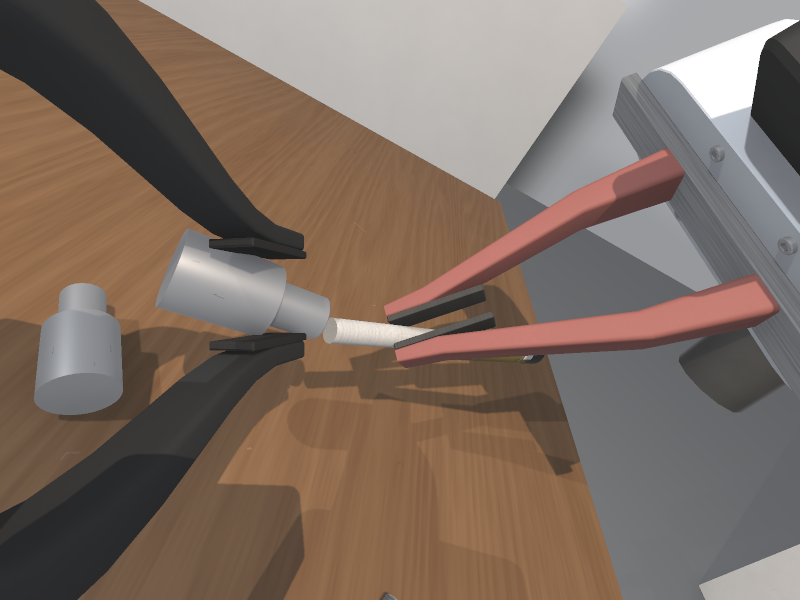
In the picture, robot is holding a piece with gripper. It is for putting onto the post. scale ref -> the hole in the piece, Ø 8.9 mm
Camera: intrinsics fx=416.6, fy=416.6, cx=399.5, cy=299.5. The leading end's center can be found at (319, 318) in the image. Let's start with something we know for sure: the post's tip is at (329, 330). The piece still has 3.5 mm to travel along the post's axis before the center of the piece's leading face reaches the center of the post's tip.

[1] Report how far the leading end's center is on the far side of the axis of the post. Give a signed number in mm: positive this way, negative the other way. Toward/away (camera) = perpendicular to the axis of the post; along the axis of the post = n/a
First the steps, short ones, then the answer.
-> Leading end at (319, 318), post at (329, 330)
Gap along the axis ≈ 3.5 mm
Pushed straight on, it lands at (328, 319)
Its miss has a component of 2.2 px to the far side
Scale that way ≈ 1.74 px/mm
Offset = 2.2 / 1.74 = 1.3 mm
Final answer: 1.3
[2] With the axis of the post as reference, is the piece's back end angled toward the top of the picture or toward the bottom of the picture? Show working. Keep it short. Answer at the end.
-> Leading end at (319, 318)
30 mm back along its center line: (223, 285)
If it were straight, that would be at (221, 307)
The difference has a component of 23.0 px toward the top of the picture
At about 3.71 px/mm, that's 23.0 / 3.71 = 6.2 mm
Its back end leans asin(6.2 / 30) = 12° that way, so its leading end points toward the bottom of the picture
Final answer: up
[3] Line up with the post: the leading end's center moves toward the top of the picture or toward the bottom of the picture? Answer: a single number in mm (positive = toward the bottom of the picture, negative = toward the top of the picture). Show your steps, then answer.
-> Leading end at (319, 318), post at (329, 330)
Gap along the axis ≈ 3.5 mm
Pushed straight on, it lands at (328, 319)
Its miss has a component of 10.8 px toward the top of the picture
Scale that way ≈ 3.16 px/mm
Offset = 10.8 / 3.16 = 3.4 mm
Final answer: 3.4
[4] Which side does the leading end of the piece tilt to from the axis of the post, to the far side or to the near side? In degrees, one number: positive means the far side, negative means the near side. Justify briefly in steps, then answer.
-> If it were straight, the piece would be seen about 58° from end-on
It's seen about 66° from end-on
Its back end leans 66 - 58 = 8° to the far side, so its leading end points to the near side
Final answer: -8
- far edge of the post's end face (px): (322, 329)
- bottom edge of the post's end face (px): (328, 343)
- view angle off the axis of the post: 57 deg
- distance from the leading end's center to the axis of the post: 3.7 mm
